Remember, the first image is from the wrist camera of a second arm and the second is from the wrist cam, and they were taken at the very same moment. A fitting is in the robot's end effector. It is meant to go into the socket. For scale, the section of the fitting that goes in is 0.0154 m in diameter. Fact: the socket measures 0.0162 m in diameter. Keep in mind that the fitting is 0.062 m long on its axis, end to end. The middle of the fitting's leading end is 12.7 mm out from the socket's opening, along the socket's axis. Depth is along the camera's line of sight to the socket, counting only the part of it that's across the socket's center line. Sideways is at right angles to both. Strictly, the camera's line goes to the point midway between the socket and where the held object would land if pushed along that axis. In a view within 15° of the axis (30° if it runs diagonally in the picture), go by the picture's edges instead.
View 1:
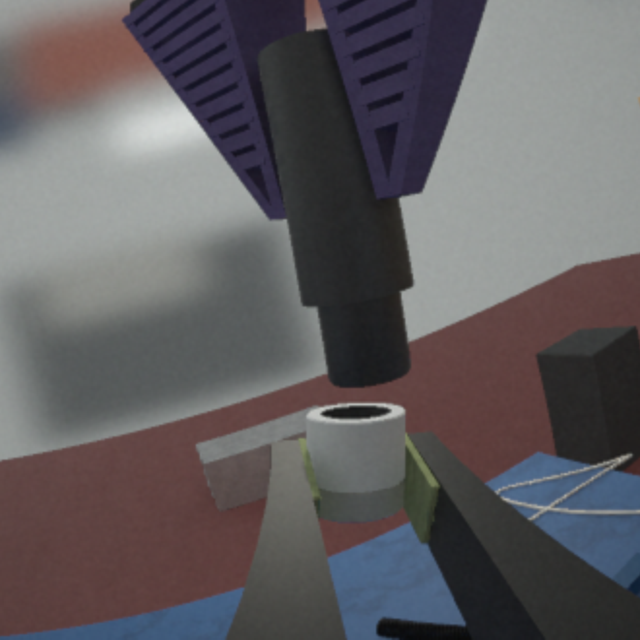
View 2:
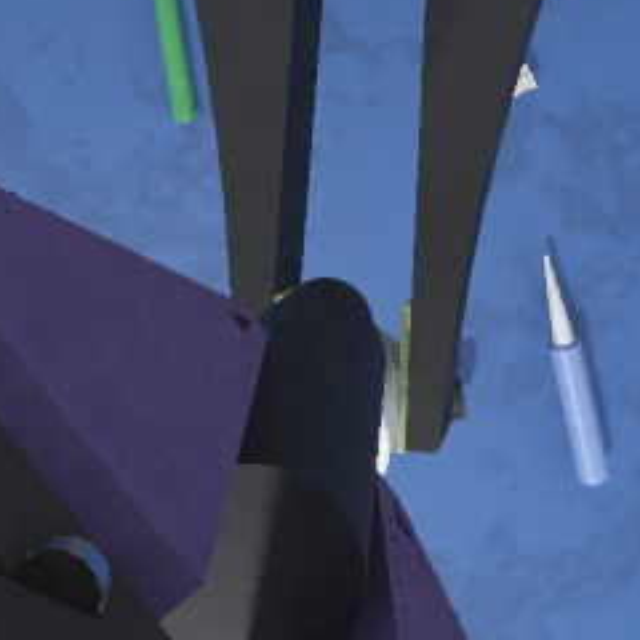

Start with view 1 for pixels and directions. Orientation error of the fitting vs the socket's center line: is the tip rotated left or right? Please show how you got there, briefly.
Tip at [370, 375]
50 mm back along its center line: [323, 107]
If it were straight, that would be at [355, 112]
The difference has a component of 31.0 px left
At about 5.23 px/mm, that's 31.0 / 5.23 = 5.9 mm
Its back end leans asin(5.9 / 50) = 7° that way, so its tip points right
Answer: Right
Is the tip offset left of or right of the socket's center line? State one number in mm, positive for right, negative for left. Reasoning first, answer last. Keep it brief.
Tip at [370, 375], socket at [356, 412]
Gap along the axis ≈ 12.7 mm
Pushed straight in, it lands at [371, 441]
Its miss has a component of 14.7 px right
Scale that way ≈ 4.77 px/mm
Offset = 14.7 / 4.77 = 3.1 mm
Answer: +3.1
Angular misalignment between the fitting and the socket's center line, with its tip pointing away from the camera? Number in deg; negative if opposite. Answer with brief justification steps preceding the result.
If it were straight, the fitting would be seen about 82° from end-on
It's seen about 75° from end-on
Its back end leans 82 - 75 = 7° closer to the camera, so its tip points farther from the camera
Answer: +7
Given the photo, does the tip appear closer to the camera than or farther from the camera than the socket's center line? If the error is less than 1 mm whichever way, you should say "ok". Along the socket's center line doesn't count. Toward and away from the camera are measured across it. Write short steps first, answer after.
View 1: tip at [370, 375], socket at [356, 412]
View 2: tip at [325, 324], socket at [325, 443]
Let g be the gap along the axis, d the offset away from view 1's camera, and s the offset to the right in view 1
s ≈ 3.1 mm
In view 1 it looks 6.7 mm out along the axis: 0.98 g + 0.2 d = 6.7
In view 2 it looks -15.2 mm out along the axis: 0.57 g + 0.81 d + 0.13 s = -15.2
Solving: g = 12.6 mm, d = -28.1 mm
Answer: Closer
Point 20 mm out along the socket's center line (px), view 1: [354, 328]
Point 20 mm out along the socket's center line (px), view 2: [292, 520]
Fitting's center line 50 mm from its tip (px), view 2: [270, 506]
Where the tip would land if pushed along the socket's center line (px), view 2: [343, 291]
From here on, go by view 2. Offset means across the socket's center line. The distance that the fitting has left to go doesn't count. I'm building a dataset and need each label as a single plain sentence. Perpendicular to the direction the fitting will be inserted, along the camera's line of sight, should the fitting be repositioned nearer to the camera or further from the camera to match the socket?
It should be repositioned further from the camera.
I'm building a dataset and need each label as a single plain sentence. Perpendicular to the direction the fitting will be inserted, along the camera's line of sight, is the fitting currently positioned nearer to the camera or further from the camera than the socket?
It is positioned nearer to the camera.
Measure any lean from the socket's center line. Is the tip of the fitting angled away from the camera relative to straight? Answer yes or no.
yes
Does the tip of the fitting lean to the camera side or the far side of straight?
It leans to the far side, by 8°.
